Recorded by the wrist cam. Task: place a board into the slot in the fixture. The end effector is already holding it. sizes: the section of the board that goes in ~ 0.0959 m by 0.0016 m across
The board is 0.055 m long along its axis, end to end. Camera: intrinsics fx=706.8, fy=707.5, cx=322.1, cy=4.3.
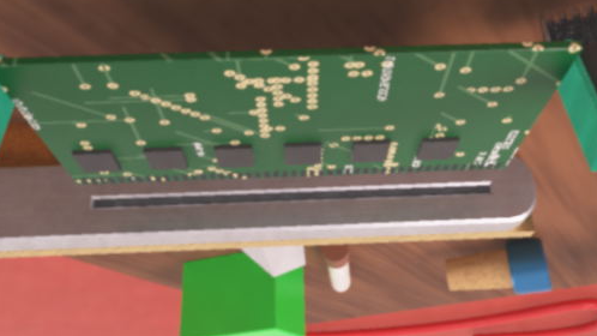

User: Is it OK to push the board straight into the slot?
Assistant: Yes. It's lined up and straight, so push it straight in.

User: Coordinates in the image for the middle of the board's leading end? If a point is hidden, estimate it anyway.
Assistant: [293, 173]

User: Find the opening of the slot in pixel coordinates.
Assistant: [294, 195]

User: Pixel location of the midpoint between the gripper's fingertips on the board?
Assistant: [290, 65]

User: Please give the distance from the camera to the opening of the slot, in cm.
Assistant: 17.8 cm

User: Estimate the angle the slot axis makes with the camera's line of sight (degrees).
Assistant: 19

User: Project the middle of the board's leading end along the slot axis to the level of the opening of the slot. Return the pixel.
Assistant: [294, 195]

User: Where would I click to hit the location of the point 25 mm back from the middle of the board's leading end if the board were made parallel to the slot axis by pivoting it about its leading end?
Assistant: [292, 128]

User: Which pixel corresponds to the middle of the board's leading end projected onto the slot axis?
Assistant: [293, 173]
